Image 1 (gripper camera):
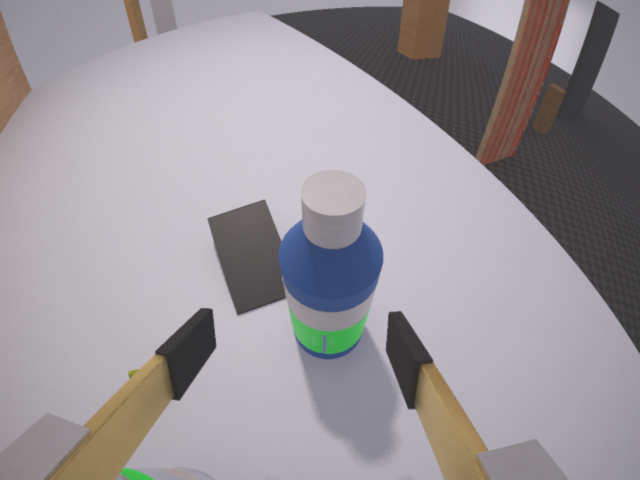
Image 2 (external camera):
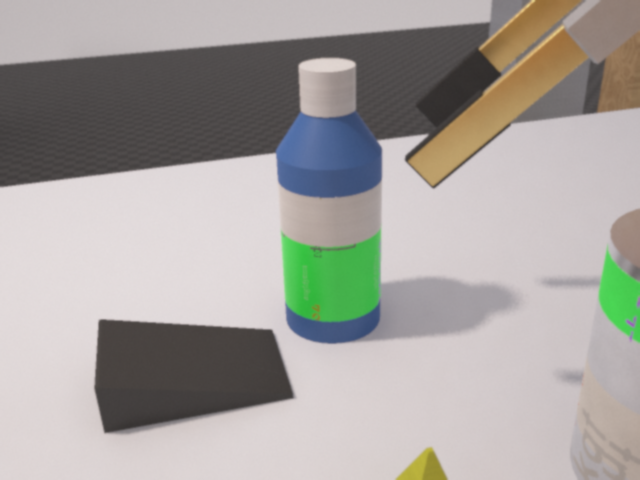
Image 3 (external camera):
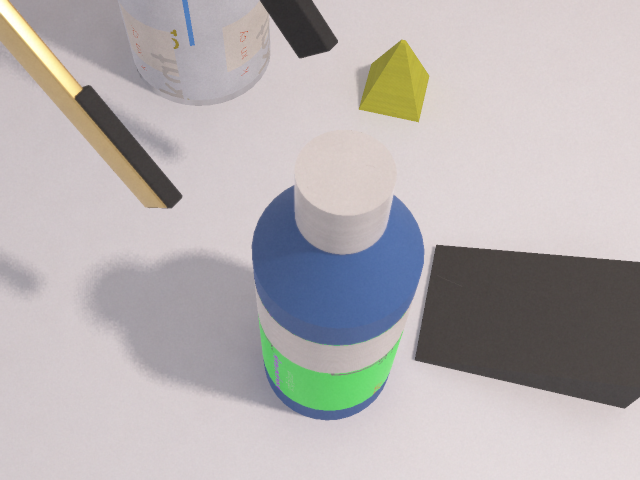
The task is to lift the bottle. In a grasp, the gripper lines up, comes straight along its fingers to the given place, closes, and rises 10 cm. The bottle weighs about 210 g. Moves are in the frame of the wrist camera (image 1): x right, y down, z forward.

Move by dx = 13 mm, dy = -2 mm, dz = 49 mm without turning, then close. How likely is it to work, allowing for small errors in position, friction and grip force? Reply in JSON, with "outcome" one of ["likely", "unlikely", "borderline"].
{"outcome": "borderline"}

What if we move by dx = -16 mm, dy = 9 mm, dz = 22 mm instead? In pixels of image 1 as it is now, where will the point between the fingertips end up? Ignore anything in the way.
[270, 335]

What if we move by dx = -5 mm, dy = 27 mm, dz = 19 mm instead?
[293, 372]

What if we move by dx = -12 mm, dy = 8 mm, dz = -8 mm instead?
[268, 355]

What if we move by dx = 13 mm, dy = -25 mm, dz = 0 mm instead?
[331, 273]
